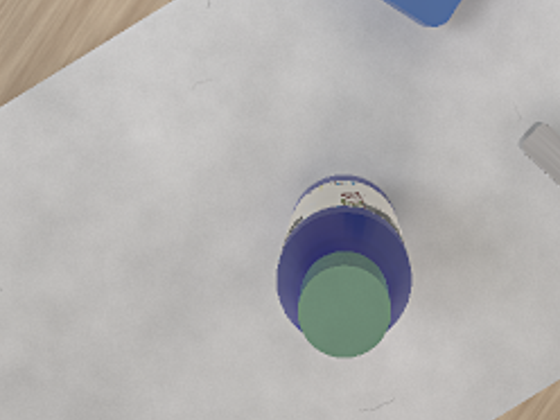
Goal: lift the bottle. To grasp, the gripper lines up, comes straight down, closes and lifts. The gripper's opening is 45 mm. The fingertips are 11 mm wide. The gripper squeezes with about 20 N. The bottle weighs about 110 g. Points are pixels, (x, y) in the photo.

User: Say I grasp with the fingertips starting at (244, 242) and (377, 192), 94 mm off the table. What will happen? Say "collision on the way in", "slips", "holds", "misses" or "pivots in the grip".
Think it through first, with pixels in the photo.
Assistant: Way in: clear.
Between the pads: nothing. They close 8 mm to the side of it.
Answer: misses
